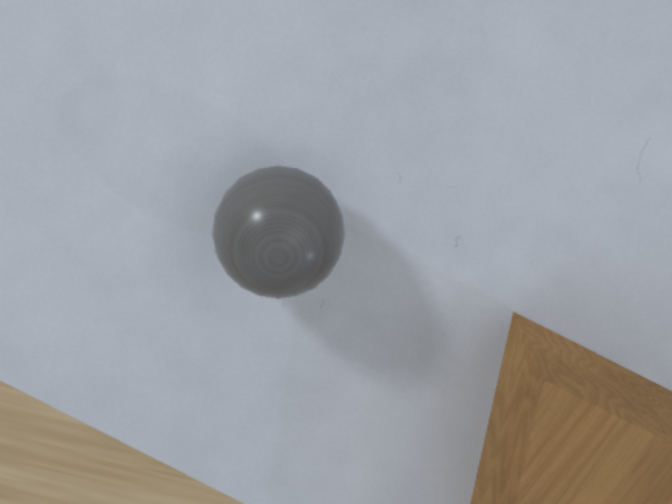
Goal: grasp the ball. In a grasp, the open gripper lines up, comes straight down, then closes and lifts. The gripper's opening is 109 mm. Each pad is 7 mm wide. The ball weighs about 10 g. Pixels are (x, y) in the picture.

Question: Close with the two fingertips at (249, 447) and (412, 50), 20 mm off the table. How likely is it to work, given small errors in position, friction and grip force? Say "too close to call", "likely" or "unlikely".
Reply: too close to call
